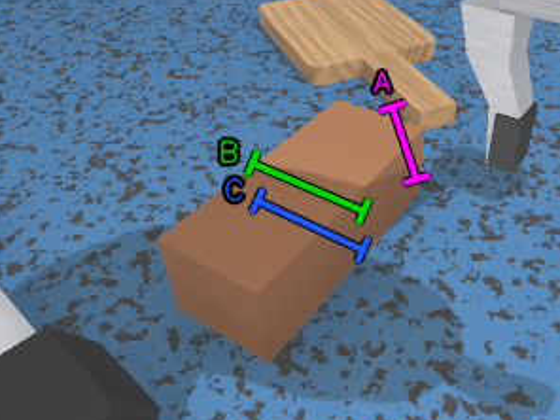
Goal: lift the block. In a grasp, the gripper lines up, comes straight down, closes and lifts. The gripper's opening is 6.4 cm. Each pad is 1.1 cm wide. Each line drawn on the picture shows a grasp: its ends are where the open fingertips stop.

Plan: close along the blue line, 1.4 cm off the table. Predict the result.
It's held firmly, and lifts cleanly.
